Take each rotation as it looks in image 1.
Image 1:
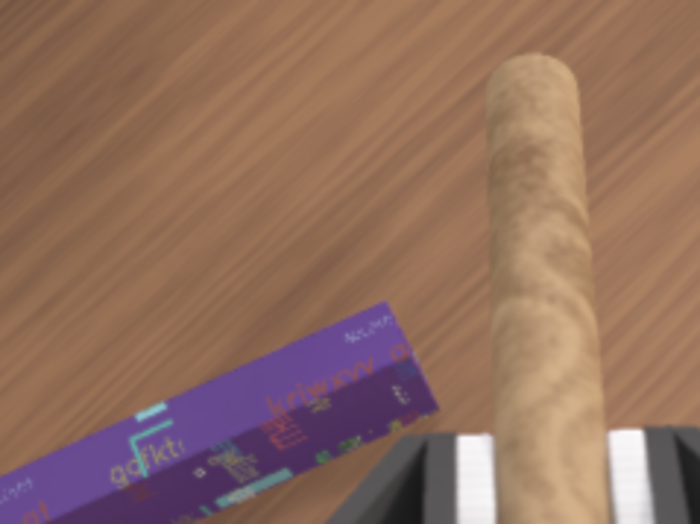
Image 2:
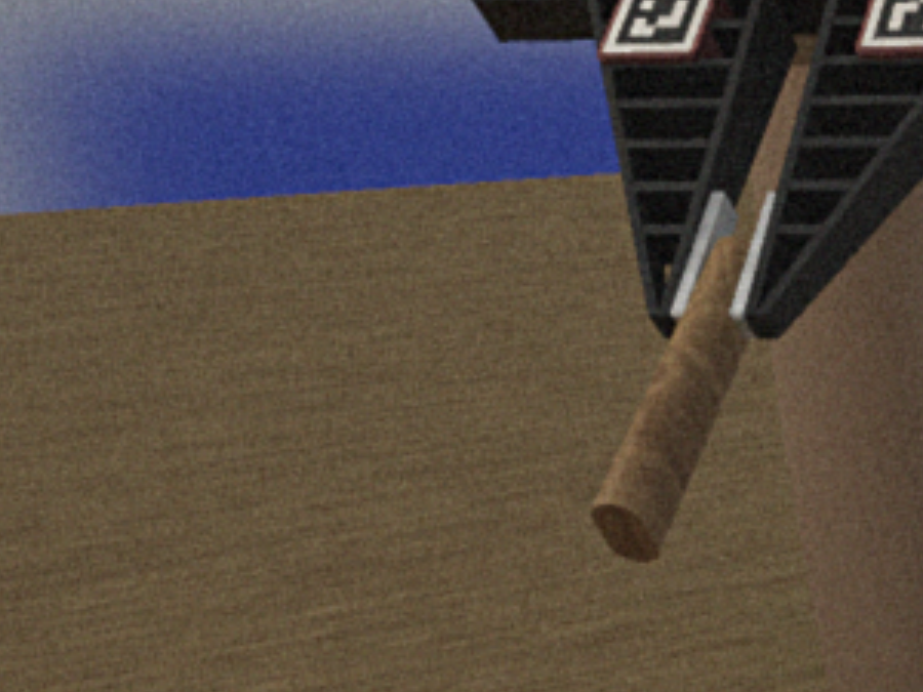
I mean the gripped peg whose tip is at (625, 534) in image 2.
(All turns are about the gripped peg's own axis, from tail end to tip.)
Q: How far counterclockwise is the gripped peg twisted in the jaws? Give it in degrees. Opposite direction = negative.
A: 0
